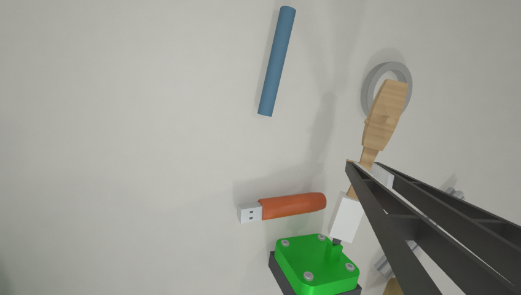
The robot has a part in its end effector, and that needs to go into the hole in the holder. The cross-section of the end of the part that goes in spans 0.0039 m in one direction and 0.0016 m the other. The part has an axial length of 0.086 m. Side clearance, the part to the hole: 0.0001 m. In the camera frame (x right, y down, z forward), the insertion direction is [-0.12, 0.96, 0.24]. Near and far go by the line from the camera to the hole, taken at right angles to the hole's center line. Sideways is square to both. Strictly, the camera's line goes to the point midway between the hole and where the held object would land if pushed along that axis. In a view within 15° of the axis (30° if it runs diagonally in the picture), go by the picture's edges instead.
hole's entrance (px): x=335, y=244
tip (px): x=336, y=242
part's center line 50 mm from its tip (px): x=368, y=156
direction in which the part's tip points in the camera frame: [-0.24, 0.94, 0.24]
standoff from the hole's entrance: 2 mm
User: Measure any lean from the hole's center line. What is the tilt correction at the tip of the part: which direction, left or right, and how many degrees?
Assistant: Right, 6°
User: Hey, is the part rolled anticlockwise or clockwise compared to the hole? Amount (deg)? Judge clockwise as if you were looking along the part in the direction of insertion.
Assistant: Can't tell exactly from this view: probably between 43 degrees clockwise and 15 degrees anticlockwise. I'd look again from closer, or from another side.
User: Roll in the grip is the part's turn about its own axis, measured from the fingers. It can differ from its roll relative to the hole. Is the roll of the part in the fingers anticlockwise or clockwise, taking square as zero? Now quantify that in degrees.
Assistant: Unclear from this view: somewhere between 44 degrees clockwise and 15 degrees anticlockwise. I'd look again from closer, or from another side.
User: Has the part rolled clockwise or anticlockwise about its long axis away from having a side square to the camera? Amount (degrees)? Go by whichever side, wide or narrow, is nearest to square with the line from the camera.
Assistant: Hard to tell from this view: somewhere between 31 degrees clockwise and 27 degrees anticlockwise. A closer look or another angle would help.
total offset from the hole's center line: 1 mm
